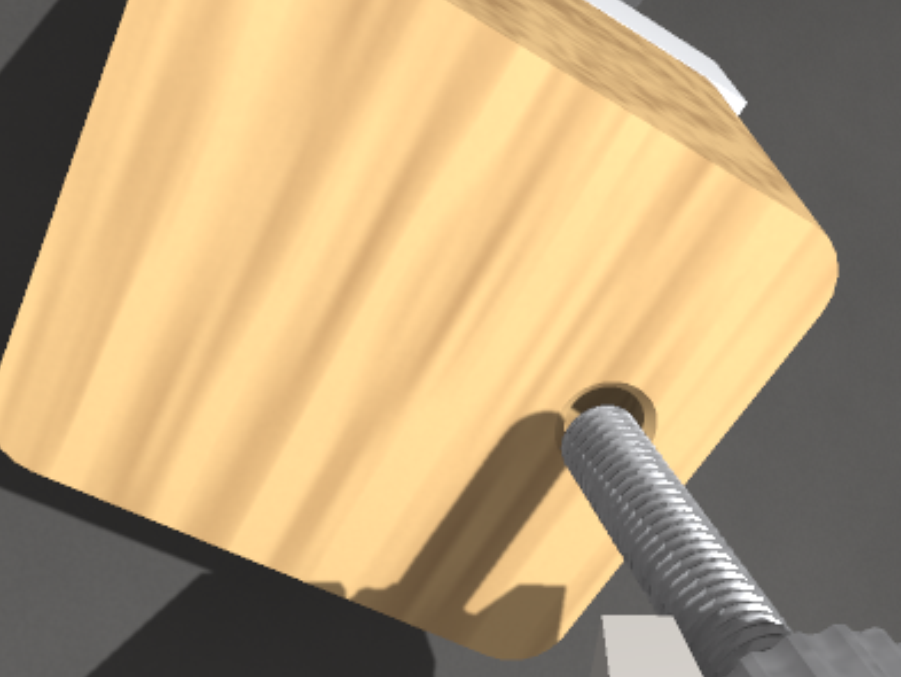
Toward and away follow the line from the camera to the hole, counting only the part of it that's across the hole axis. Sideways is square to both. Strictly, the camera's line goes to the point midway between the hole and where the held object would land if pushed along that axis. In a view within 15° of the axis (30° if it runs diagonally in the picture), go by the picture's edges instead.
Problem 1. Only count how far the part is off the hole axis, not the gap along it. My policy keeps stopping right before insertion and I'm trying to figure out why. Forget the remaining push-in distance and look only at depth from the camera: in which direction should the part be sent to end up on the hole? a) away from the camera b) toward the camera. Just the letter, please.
a
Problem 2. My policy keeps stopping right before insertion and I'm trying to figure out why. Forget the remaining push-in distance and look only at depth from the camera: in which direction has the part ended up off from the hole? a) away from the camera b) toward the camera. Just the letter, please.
b
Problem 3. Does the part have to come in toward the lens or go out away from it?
out
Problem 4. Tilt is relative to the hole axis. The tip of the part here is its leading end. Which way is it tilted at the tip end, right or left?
left
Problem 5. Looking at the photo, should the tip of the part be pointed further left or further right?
It should be pointed further right.
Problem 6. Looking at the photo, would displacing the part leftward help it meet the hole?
No
